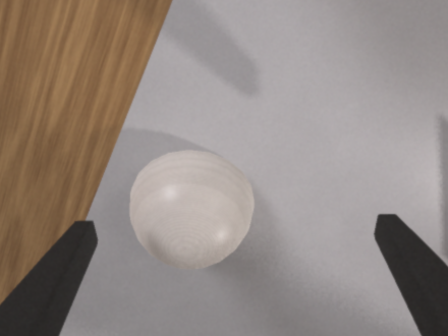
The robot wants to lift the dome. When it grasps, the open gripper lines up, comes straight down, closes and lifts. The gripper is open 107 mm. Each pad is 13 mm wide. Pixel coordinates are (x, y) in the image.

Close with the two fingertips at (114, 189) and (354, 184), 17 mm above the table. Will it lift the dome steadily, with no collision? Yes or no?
No
